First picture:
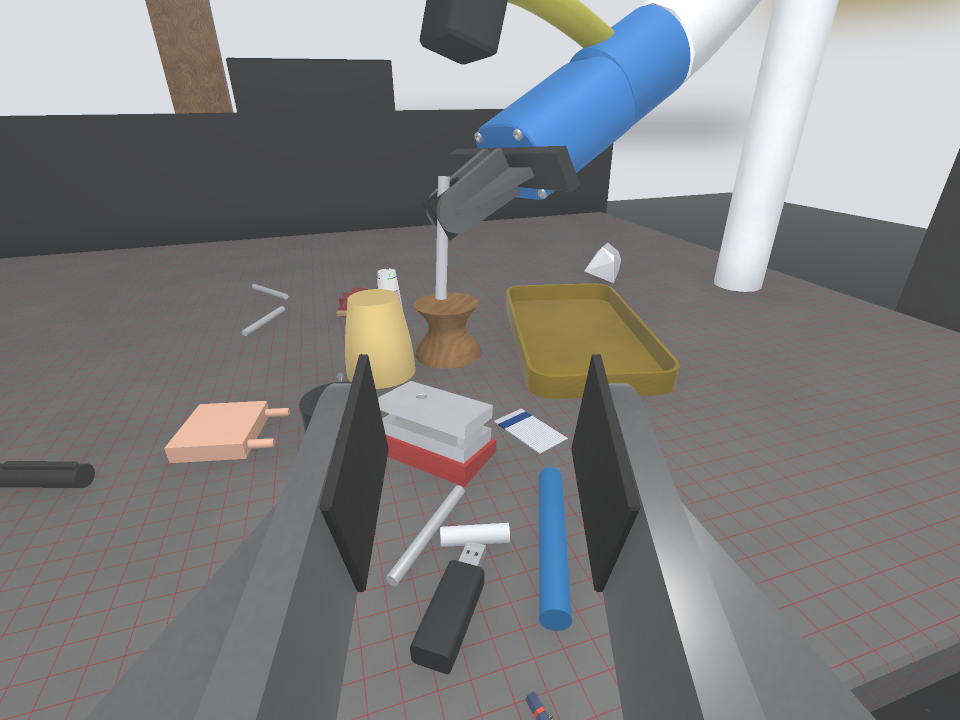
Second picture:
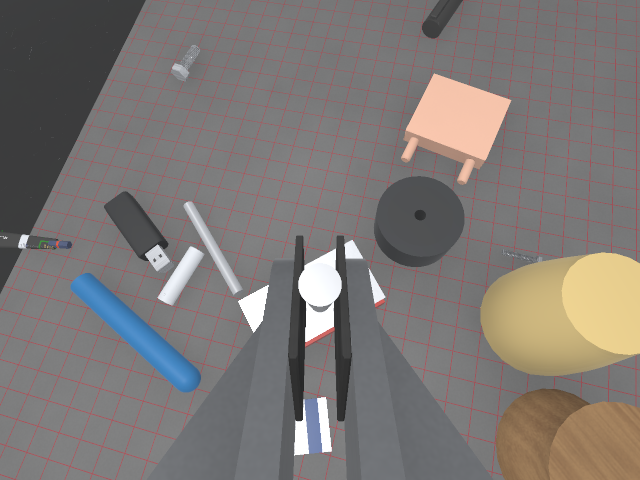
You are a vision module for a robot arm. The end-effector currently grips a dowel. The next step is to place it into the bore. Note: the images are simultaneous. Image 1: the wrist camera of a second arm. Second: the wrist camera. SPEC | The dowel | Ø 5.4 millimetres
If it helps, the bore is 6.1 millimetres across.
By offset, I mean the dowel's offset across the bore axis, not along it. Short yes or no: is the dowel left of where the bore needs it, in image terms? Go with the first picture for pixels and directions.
No
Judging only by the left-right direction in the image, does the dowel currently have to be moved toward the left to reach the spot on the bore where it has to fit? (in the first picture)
Yes
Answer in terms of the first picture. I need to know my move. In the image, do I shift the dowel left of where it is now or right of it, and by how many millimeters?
Left of it, 9.1 mm
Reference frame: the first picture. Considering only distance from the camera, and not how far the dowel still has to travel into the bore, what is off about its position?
It is too close to the camera
